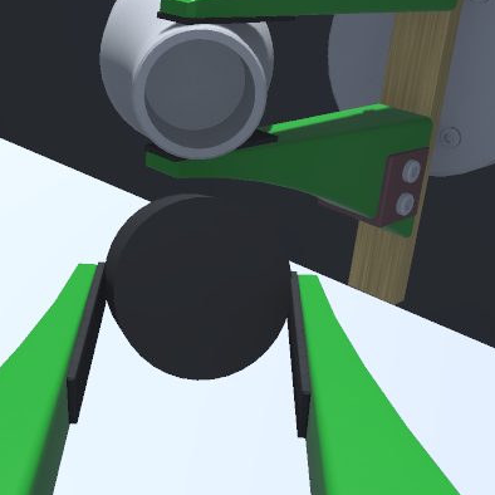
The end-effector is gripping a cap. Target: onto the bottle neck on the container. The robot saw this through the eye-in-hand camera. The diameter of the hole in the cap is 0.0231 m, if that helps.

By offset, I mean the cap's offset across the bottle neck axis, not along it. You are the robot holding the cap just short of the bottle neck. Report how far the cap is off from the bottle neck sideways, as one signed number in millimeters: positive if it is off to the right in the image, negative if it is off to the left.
-8.5 mm
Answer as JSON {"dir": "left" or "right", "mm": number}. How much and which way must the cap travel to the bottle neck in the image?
{"dir": "right", "mm": 8.5}
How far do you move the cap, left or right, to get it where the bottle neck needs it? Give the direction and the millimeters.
8.5 mm right
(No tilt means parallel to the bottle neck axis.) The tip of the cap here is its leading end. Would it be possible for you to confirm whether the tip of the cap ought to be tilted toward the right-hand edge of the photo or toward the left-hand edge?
It ought to be tilted toward the right-hand edge.
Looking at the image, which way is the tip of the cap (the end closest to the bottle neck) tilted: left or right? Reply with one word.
left
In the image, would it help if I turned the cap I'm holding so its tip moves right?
Yes
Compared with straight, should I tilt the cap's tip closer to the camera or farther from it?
Closer to the camera.
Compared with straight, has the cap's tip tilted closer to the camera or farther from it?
Farther from the camera.
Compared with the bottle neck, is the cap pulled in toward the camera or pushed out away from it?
Pushed out
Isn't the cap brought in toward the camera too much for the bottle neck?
No
